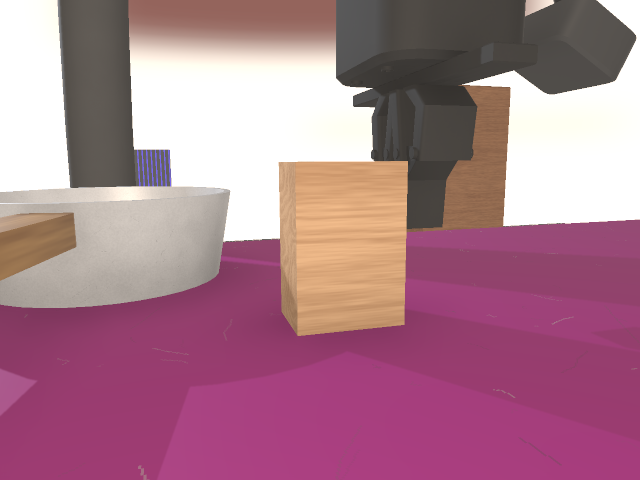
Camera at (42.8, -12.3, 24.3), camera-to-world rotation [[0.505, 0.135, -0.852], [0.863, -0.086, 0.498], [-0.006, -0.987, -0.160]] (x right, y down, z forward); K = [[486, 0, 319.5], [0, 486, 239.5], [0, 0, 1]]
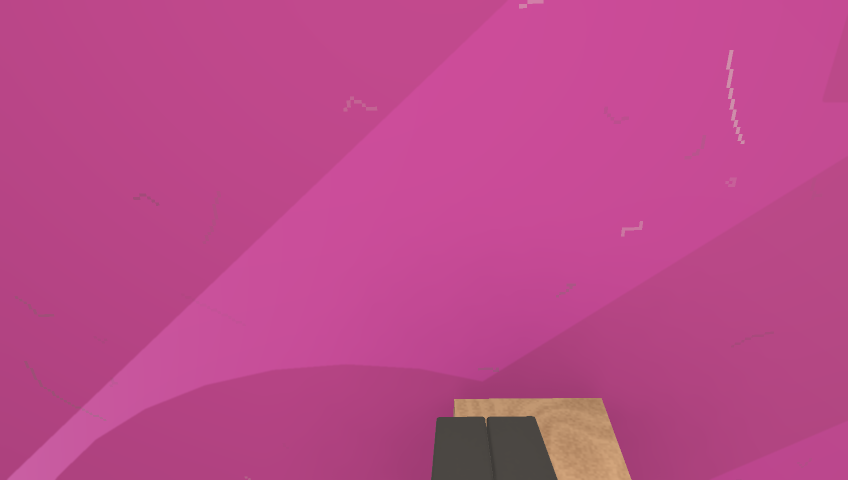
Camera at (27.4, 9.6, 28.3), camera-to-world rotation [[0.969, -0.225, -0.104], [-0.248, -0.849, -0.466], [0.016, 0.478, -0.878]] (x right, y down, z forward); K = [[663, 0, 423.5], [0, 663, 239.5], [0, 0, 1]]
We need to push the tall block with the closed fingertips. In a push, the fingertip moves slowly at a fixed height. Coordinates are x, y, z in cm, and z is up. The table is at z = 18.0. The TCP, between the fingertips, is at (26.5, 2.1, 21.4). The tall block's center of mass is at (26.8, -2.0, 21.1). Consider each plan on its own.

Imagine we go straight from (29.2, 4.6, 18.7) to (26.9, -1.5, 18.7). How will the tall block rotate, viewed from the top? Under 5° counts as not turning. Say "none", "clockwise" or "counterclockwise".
none

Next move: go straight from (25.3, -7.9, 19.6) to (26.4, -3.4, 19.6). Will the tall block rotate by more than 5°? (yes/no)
no
